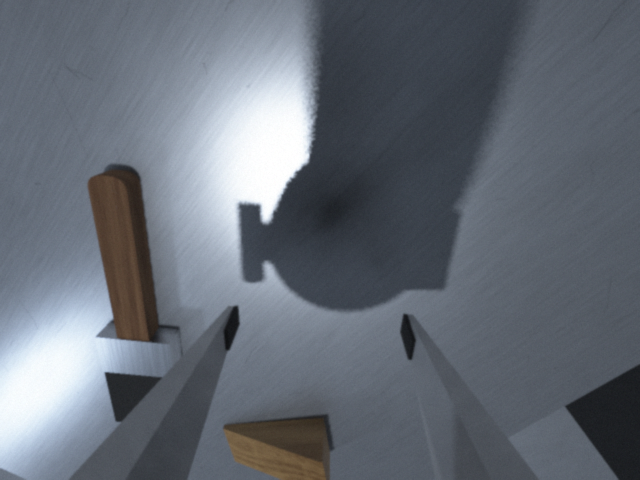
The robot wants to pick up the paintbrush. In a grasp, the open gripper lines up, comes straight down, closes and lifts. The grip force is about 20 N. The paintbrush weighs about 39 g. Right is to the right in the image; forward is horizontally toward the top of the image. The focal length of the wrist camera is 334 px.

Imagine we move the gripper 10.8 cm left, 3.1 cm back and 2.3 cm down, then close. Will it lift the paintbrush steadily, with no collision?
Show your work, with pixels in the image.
Open fingertips: (70, 330) and (201, 337)
Their height above the table: 0.6 cm
Way in: clear.
The fingers overlap it by 0.7 cm from their tips.
Width at the pads: 4.1 cm
Once gripped, the pads press on it head-on.
Weight: about 39 g
Center of mass: (139, 336), 0.1 cm horizontally from the middle of where it's gripped
The pads can hold that.
Answer: Yes.

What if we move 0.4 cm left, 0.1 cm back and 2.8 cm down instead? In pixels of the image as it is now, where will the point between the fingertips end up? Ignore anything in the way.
(313, 288)

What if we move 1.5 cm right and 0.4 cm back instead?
(351, 326)

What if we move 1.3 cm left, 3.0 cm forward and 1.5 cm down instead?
(293, 246)
